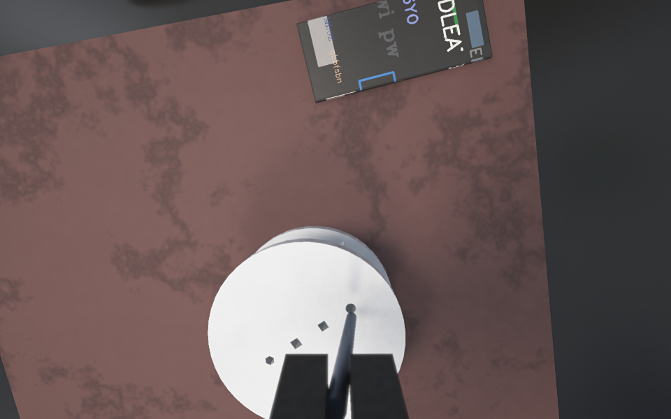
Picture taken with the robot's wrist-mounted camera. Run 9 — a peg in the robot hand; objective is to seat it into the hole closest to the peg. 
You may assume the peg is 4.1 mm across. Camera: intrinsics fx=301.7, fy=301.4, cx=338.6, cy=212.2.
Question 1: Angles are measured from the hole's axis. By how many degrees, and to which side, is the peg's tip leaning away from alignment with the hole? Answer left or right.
2.9 degrees, right

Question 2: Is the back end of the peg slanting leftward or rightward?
It slants leftward.

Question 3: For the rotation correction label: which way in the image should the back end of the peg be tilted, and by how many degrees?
Right, 2.9°

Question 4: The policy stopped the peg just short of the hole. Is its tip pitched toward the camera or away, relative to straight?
Its tip is pitched away from the camera.

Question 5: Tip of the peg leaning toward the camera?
No
